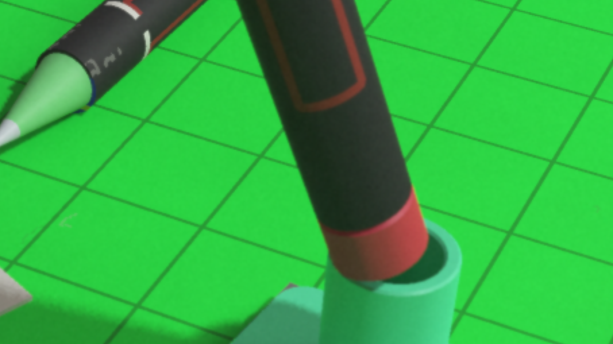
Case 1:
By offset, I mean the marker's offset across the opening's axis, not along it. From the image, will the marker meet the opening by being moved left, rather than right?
No

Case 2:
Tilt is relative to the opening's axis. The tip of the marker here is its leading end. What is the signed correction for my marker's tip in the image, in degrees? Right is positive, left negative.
-19.1°

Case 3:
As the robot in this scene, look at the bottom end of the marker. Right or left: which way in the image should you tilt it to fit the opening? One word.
left

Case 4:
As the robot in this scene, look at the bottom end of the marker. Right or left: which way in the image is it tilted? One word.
right

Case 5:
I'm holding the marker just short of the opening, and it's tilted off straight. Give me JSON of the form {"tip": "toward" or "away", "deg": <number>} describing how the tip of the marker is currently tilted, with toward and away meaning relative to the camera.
{"tip": "away", "deg": 5.9}

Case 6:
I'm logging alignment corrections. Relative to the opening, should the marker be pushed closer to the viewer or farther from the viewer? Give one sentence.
It should be pushed farther from the viewer.

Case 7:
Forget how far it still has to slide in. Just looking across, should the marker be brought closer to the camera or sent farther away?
farther away

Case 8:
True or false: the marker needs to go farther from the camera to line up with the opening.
True
